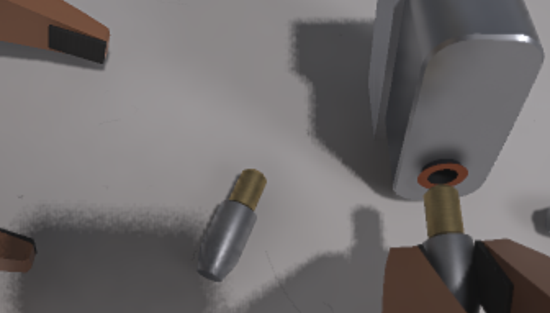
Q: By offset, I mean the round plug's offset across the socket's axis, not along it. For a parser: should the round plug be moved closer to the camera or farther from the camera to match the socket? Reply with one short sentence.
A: It should be moved farther from the camera.
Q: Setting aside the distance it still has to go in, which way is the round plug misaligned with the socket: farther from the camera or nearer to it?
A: Nearer
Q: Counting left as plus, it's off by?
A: 1.2 mm
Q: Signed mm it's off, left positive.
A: 1.2 mm
